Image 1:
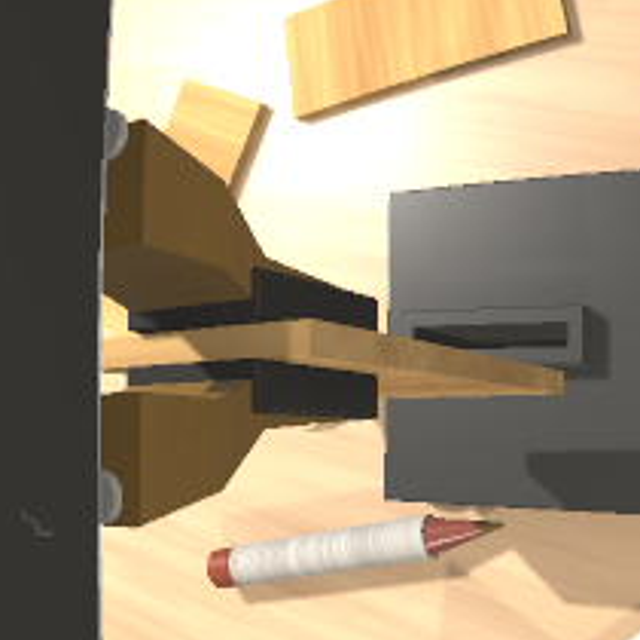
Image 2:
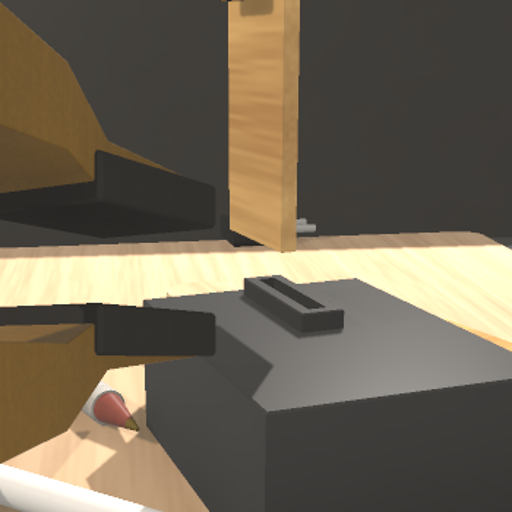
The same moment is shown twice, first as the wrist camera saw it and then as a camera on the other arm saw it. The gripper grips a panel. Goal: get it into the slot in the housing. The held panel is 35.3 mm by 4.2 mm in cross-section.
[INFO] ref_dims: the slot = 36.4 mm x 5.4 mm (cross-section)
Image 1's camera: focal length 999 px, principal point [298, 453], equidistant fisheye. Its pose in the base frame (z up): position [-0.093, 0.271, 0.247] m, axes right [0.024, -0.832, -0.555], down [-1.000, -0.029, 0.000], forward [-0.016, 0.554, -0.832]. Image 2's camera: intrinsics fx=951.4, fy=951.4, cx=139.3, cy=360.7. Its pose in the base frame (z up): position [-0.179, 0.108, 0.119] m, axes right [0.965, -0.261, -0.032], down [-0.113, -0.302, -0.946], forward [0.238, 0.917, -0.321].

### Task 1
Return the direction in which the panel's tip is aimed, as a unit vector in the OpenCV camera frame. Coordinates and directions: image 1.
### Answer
[0.55, 0.00, 0.83]
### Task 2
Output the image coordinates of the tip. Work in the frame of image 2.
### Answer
[260, 239]
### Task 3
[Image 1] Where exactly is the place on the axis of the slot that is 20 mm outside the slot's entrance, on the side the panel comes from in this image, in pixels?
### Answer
[448, 325]
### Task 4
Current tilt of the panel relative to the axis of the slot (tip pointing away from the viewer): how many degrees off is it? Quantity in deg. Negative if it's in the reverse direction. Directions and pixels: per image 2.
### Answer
0
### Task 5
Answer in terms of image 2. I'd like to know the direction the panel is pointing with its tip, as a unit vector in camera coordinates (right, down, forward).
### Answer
[0.04, 0.95, 0.32]
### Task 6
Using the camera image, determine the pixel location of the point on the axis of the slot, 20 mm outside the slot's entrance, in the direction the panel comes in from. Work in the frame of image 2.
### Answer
[291, 223]
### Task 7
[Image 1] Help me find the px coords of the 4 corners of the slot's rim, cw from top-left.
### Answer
[413, 326], [567, 321], [567, 347], [413, 350]
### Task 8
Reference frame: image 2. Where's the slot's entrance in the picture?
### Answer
[290, 292]
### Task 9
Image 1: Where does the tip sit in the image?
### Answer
[479, 385]
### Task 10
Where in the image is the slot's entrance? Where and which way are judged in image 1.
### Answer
[487, 336]
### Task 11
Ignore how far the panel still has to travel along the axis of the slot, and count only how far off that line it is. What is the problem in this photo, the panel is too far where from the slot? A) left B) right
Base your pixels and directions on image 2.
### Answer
A
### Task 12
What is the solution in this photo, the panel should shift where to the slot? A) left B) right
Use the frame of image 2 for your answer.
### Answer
B
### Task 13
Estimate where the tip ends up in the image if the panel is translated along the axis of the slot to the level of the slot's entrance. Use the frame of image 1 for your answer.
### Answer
[511, 390]
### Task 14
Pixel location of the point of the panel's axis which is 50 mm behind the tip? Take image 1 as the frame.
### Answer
[350, 367]
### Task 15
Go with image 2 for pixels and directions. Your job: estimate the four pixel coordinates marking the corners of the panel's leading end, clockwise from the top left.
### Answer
[229, 229], [242, 228], [295, 251], [280, 253]
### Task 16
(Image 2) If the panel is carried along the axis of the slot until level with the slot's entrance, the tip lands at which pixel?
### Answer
[260, 301]
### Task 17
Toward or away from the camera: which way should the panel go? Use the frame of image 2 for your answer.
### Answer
Away from the camera
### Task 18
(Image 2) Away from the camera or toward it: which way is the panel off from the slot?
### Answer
toward
